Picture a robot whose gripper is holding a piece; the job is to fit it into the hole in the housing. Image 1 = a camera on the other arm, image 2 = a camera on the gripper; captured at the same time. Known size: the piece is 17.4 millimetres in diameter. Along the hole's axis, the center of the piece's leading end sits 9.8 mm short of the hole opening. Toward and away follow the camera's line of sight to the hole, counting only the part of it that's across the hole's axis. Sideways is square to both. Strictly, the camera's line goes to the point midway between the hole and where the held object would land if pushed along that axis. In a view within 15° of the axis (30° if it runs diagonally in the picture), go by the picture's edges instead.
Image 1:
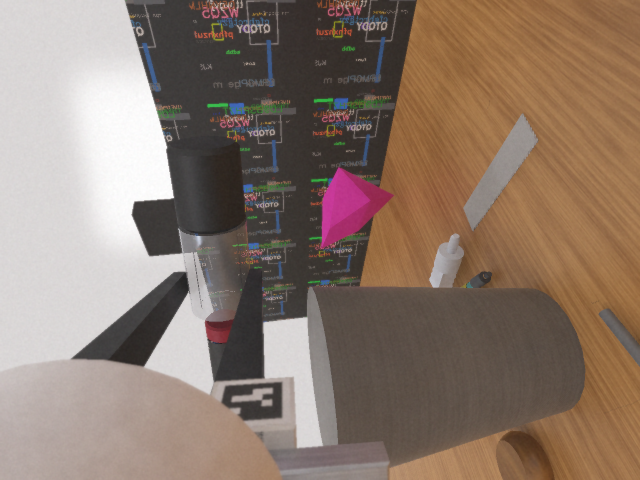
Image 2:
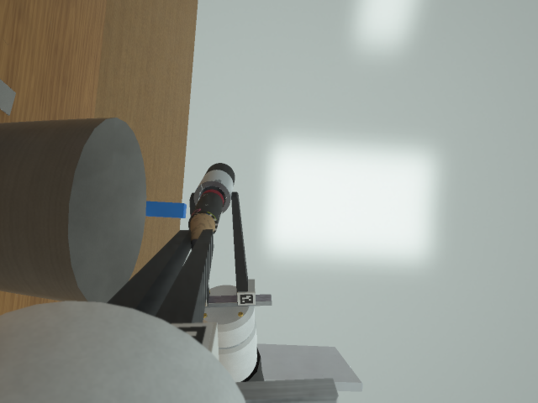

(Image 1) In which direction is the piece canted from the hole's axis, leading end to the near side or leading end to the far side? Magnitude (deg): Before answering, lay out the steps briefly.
Leading end at [223, 318]
10 mm back along its center line: [225, 334]
If it were straight, that would be at [225, 334]
The difference has a component of 0.0 px to the far side
At about 1.26 px/mm, that's 0.0 / 1.26 = 0.0 mm
Its back end leans asin(0.0 / 10) = 0° that way
Final answer: 0°
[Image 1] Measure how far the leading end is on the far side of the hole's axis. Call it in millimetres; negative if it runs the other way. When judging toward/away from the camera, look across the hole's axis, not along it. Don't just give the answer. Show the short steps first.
Image 1: leading end at [223, 318], hole at [222, 303]
Image 2: leading end at [212, 200], hole at [212, 198]
Let g be the gap along the axis, d the offset away from image 1's camera, and s the offset to the right in image 1
s ≈ -0.7 mm
In image 1 it looks 7.1 mm out along the axis: 0.83 g - 0.55 d = 7.1
In image 2 it looks 1.1 mm out along the axis: 0.31 g - 0.93 d + 0.2 s = 1.1
Solving: g = 9.8 mm, d = 1.9 mm
Final answer: 1.9
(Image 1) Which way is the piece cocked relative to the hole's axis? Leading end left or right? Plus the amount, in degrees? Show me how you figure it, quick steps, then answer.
Leading end at [223, 318]
10 mm back along its center line: [225, 334]
If it were straight, that would be at [225, 334]
The difference has a component of 0.0 px right
At about 2.1 px/mm, that's 0.0 / 2.1 = 0.0 mm
Its back end leans asin(0.0 / 10) = 0° that way
Final answer: 0°
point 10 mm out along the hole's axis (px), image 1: [224, 320]
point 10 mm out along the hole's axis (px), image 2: [210, 202]
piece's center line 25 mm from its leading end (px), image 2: [208, 211]
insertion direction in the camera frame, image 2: [-0.05, -0.29, 0.95]
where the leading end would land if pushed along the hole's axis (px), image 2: [213, 196]
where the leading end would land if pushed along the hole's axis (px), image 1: [220, 301]
